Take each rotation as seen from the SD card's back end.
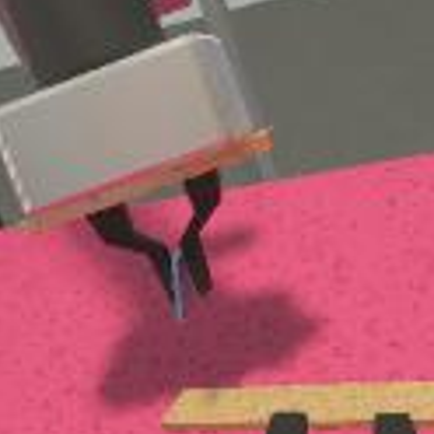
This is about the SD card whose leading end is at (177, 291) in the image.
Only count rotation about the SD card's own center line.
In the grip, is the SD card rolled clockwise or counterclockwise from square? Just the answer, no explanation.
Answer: counterclockwise
